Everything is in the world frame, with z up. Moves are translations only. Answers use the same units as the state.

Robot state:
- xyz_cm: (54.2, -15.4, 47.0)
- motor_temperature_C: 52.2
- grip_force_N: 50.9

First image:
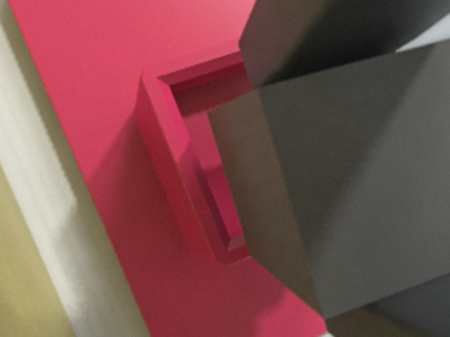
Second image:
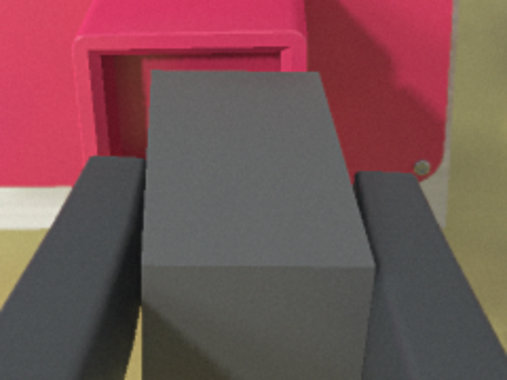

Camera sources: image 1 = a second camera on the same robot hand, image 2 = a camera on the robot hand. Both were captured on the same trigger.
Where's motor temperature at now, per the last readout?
52.2 C
